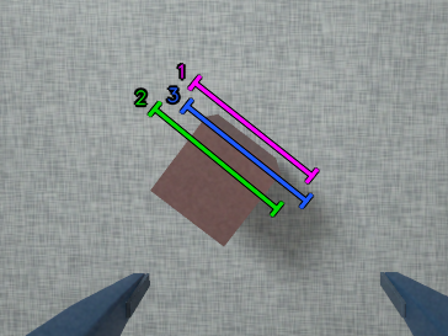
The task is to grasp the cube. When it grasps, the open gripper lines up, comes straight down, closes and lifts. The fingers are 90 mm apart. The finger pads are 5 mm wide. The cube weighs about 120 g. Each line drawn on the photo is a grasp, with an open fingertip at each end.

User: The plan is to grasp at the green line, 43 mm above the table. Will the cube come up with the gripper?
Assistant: Yes.
